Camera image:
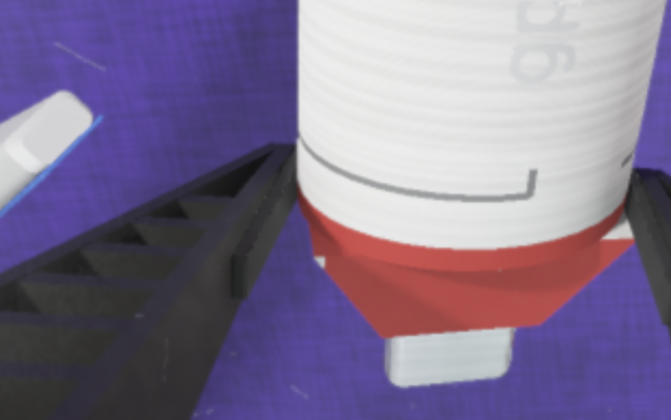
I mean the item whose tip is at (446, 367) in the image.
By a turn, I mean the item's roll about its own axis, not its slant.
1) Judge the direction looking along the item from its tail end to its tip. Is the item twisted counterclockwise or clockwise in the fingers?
counterclockwise
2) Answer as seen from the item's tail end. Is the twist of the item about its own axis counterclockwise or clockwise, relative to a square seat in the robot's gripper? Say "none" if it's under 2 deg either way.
counterclockwise
